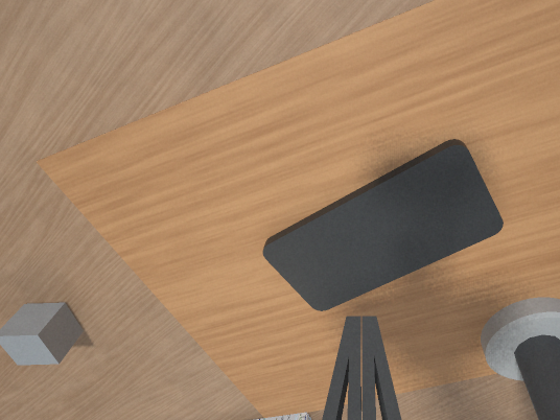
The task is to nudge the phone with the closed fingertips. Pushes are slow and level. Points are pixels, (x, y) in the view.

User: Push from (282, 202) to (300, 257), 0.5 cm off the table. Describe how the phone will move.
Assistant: It slides, and turns counterclockwise by about 15° (seen from above).
